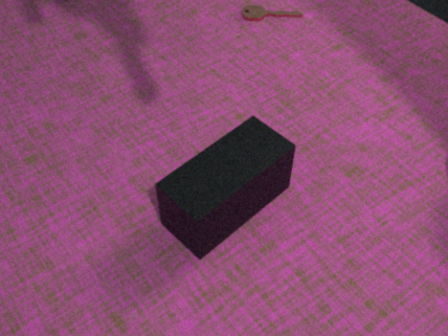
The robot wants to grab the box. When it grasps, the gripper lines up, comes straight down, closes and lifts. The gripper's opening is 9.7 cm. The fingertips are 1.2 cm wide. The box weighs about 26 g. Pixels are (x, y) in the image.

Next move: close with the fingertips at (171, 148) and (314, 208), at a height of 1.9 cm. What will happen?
It's held firmly, and lifts cleanly.
